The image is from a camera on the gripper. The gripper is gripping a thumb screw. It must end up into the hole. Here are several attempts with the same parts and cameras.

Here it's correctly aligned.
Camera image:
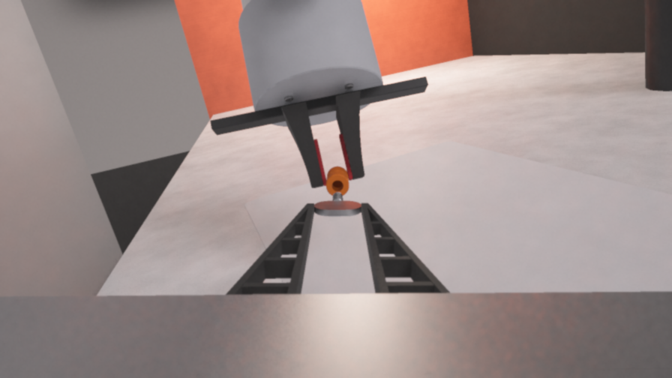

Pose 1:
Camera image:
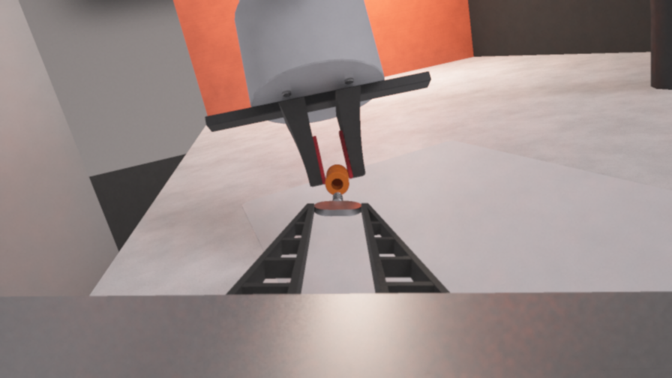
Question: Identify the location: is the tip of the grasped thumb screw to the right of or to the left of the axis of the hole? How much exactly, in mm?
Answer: 0.2 mm right
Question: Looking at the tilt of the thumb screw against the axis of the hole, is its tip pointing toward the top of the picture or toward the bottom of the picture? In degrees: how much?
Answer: 0.0 degrees
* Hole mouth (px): [337, 184]

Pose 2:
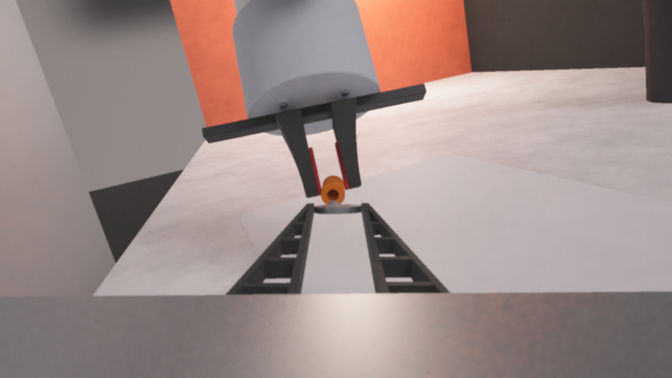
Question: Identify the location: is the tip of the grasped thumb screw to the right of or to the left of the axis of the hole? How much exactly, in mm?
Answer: 0.1 mm right
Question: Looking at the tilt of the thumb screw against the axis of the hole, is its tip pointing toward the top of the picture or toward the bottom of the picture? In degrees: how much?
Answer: 9.1 degrees down
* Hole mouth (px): [333, 195]

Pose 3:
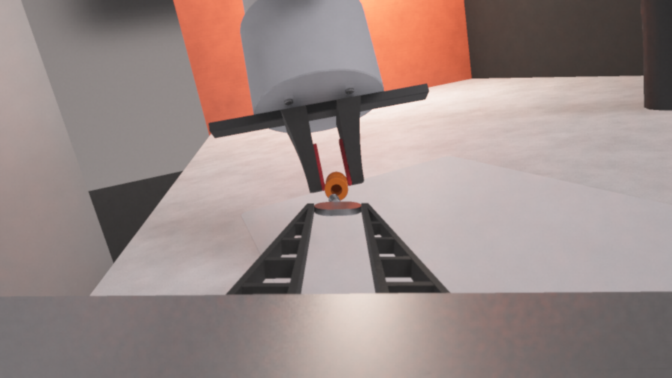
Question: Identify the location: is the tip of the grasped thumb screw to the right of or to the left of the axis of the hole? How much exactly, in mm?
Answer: 1.4 mm left
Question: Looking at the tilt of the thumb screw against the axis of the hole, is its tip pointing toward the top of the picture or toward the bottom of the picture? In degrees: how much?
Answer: 0.4 degrees up
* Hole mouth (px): [336, 189]

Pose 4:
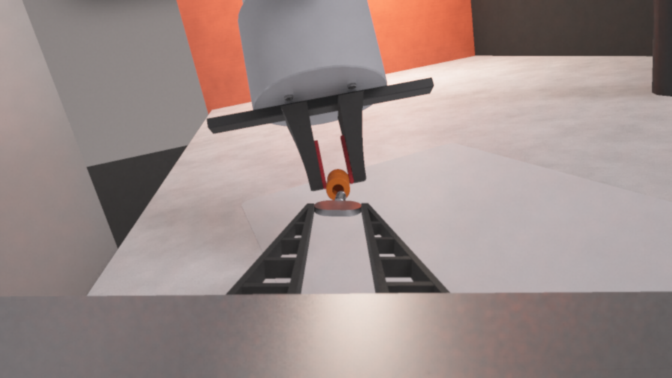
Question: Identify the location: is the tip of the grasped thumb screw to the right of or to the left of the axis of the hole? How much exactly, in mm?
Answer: 1.4 mm right
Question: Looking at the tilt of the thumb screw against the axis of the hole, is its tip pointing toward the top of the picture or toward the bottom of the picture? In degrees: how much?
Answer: 0.6 degrees up
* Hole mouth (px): [338, 189]

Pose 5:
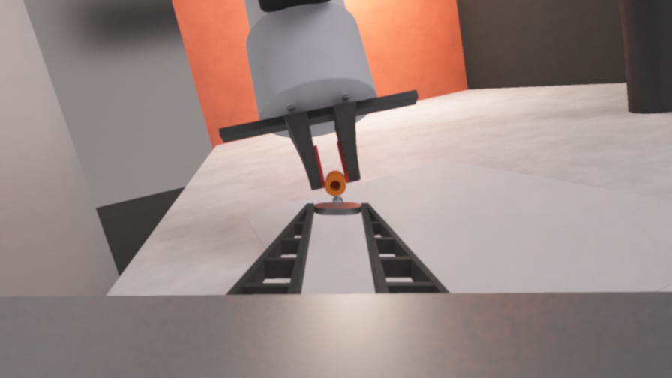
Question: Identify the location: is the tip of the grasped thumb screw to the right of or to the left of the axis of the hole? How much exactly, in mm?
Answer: 1.3 mm right
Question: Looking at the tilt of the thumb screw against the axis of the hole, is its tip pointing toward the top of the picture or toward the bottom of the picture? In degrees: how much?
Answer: 0.0 degrees
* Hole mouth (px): [335, 185]

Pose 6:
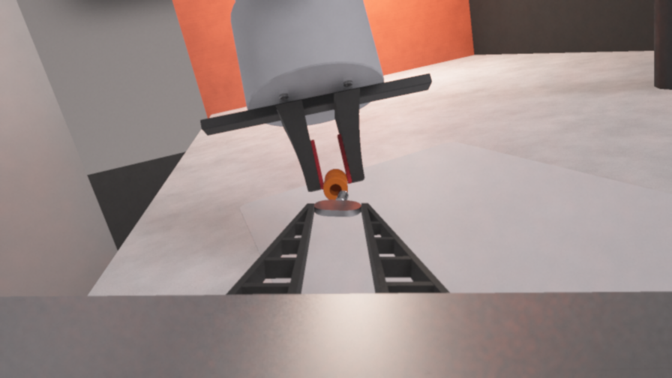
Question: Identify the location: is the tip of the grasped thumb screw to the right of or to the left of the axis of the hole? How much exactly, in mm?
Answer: 3.8 mm right
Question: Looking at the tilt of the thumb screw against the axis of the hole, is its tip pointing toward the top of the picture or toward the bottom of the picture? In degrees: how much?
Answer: 2.3 degrees up
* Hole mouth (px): [335, 189]
